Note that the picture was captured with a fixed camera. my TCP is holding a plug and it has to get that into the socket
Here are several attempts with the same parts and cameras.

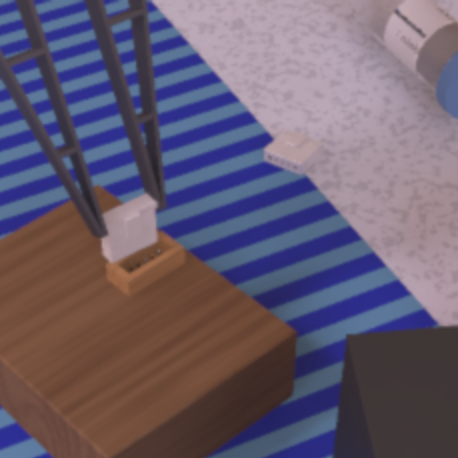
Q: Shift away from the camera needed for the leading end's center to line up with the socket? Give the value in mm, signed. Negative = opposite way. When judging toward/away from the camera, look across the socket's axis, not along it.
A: -4.2

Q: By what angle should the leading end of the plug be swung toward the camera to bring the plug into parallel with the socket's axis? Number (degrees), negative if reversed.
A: 0

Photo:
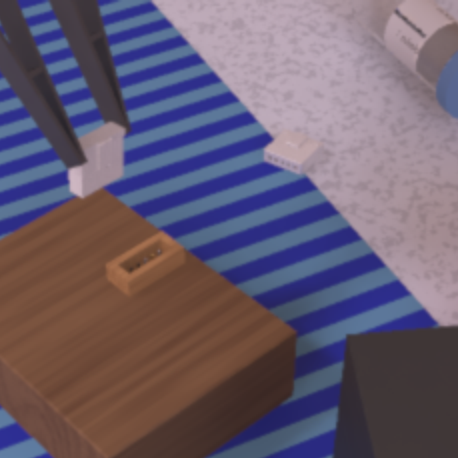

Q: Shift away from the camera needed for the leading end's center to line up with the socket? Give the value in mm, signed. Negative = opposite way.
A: -2.0

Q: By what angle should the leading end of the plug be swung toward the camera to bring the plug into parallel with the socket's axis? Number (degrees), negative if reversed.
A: -6

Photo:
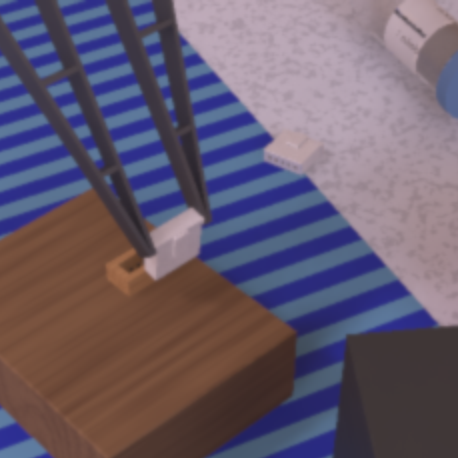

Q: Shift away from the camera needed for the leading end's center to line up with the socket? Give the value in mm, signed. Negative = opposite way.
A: 9.8

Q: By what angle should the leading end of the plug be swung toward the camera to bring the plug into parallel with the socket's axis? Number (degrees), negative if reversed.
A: 7

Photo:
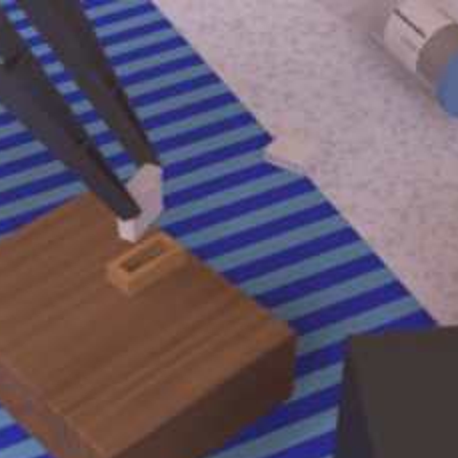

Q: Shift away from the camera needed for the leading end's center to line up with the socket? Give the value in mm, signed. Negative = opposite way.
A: -2.3

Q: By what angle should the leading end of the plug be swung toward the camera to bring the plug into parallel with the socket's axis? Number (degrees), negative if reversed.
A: 0

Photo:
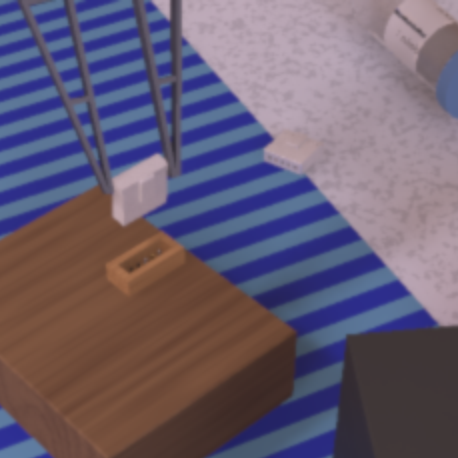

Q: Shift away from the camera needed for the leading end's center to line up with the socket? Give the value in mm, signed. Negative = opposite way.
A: -9.6

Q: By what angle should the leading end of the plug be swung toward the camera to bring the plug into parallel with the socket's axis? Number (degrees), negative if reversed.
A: 5

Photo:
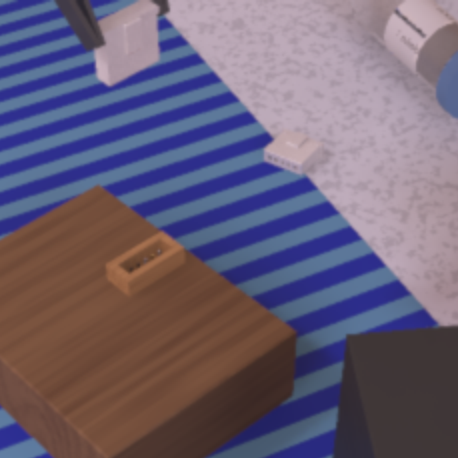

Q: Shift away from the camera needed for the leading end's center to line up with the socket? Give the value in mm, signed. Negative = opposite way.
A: 0.0

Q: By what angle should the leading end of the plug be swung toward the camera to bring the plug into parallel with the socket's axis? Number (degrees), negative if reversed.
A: 0

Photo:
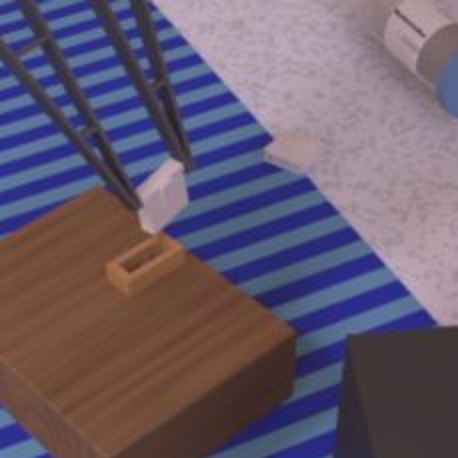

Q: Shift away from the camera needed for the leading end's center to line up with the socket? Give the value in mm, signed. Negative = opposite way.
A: -14.0

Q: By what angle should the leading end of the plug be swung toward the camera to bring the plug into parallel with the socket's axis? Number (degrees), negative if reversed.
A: 2
